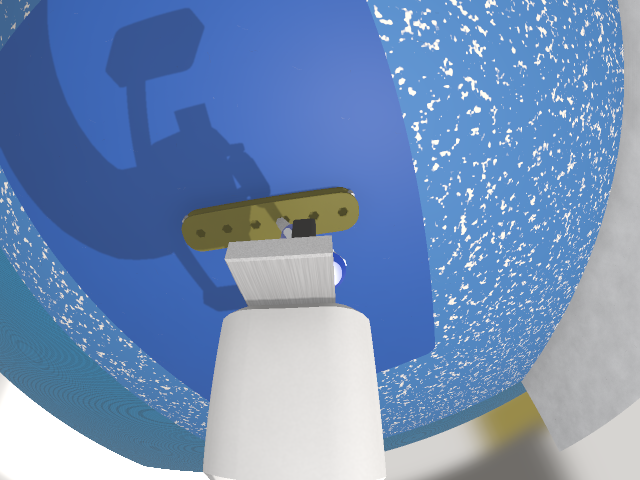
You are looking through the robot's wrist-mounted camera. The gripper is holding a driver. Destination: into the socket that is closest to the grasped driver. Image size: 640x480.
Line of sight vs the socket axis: 28°
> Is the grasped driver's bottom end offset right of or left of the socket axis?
Left
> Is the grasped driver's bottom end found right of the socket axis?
No
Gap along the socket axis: 2.4 mm
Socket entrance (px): [284, 220]
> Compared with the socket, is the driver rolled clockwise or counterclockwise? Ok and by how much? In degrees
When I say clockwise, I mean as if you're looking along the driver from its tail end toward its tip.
0°
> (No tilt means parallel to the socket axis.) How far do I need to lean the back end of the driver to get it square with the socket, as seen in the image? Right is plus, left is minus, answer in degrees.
-8°
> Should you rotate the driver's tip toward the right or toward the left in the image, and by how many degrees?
Toward the right, 8°
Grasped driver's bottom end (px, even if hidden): [280, 222]
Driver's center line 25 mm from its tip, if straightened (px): [281, 237]
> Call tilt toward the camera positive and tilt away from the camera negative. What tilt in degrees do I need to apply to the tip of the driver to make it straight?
+19°
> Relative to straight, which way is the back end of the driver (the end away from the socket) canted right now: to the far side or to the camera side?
Camera side
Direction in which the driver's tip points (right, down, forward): [-0.28, -0.22, 0.93]
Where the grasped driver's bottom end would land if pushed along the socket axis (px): [280, 220]
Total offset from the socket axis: 3.3 mm
